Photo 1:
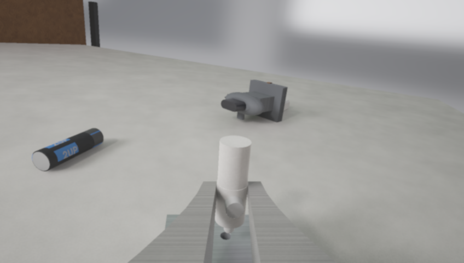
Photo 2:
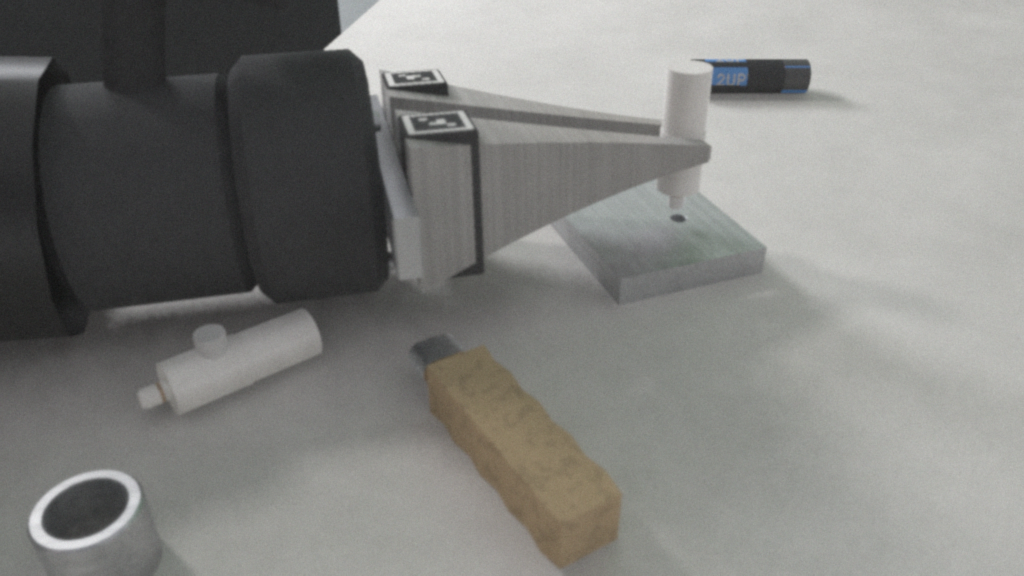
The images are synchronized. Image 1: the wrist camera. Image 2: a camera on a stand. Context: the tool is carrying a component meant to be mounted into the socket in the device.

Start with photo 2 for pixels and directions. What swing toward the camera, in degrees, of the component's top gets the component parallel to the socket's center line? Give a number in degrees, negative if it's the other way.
2
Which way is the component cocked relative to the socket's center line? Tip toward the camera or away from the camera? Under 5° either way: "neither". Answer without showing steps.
neither
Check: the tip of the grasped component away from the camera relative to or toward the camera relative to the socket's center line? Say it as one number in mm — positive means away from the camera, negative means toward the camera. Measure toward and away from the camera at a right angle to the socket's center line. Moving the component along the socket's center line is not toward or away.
-1.7
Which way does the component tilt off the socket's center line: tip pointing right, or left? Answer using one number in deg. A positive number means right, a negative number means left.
1
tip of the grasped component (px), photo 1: (228, 230)
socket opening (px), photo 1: (225, 235)
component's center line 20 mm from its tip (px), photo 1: (231, 190)
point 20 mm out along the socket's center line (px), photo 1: (230, 197)
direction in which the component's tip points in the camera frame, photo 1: [-0.07, 0.94, 0.33]
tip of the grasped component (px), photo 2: (675, 206)
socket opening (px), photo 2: (678, 218)
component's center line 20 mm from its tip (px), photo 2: (682, 143)
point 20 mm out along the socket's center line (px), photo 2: (686, 157)
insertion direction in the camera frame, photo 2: [0.00, 0.83, 0.56]
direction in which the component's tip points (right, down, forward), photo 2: [0.01, 0.85, 0.53]
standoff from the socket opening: 4.7 mm
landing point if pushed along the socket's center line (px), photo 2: (673, 220)
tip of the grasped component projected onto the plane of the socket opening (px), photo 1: (227, 238)
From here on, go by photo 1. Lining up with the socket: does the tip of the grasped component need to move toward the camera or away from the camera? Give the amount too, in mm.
1.8 mm away
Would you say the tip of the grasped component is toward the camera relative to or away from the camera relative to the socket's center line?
toward
